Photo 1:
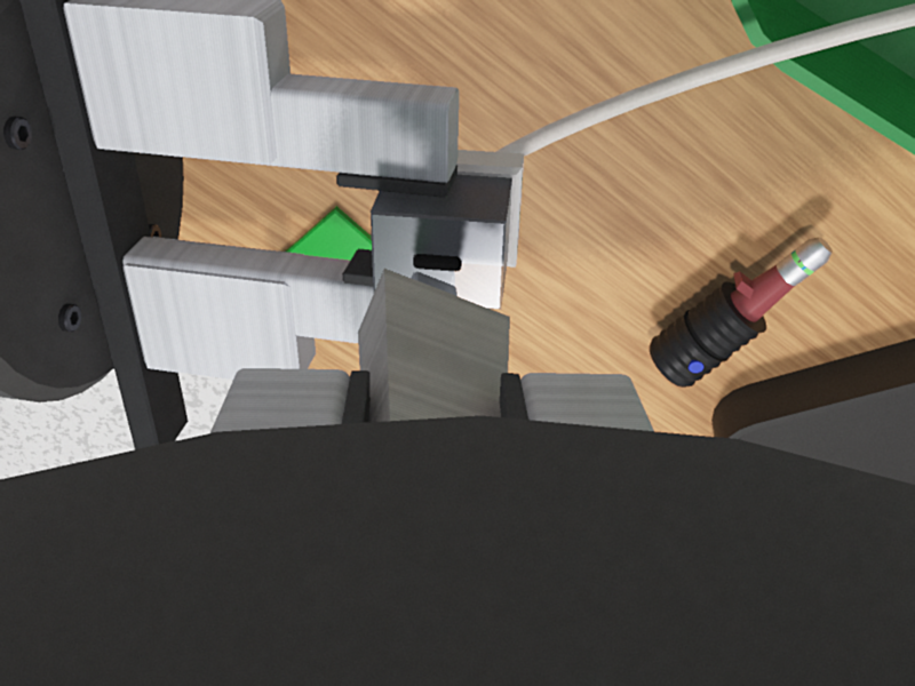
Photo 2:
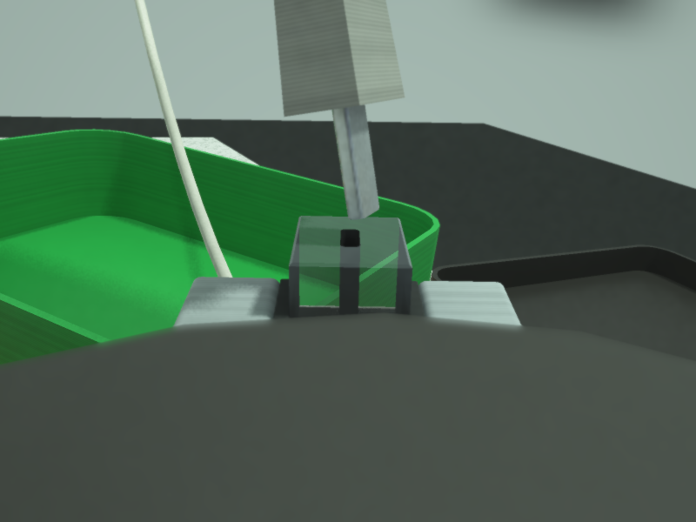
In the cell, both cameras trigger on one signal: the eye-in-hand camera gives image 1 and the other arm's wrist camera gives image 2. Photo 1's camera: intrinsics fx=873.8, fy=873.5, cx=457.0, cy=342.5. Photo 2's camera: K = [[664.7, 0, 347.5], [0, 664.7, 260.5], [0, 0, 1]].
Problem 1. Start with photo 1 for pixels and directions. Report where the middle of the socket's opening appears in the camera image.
[437, 262]
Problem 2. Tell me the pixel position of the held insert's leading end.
[433, 284]
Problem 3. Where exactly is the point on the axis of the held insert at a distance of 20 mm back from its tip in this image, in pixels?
[433, 339]
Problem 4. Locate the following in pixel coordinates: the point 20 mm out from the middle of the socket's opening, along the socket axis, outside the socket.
[418, 333]
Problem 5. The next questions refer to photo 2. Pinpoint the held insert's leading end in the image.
[364, 214]
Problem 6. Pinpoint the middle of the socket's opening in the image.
[350, 237]
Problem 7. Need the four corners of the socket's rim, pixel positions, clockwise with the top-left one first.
[340, 229], [359, 229], [360, 247], [340, 246]
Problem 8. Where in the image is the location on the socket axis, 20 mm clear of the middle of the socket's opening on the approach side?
[353, 96]
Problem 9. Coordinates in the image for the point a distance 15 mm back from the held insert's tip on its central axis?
[348, 107]
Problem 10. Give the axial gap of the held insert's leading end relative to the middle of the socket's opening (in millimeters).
3.6
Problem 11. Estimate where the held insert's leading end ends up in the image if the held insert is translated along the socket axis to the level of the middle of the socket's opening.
[363, 238]
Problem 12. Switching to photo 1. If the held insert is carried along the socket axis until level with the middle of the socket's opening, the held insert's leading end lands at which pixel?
[436, 273]
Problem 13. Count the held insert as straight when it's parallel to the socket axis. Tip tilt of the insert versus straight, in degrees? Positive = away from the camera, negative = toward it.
+11°
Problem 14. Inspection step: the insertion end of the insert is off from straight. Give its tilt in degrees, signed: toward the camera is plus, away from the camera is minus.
-11°
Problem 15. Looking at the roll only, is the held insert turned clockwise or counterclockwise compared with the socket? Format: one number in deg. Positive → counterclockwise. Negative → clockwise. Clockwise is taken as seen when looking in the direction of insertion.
-22
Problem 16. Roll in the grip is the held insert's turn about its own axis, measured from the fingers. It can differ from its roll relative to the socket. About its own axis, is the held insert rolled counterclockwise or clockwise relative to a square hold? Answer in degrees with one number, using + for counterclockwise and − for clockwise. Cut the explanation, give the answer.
-21
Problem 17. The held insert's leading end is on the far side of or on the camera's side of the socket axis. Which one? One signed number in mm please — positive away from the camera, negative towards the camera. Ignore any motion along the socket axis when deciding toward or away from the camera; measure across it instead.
1.9
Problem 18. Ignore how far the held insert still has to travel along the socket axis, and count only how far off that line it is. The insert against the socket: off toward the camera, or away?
away
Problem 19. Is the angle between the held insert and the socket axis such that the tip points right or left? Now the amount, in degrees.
5 deg left
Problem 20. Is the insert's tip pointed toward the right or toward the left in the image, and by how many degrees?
Toward the left, 5°
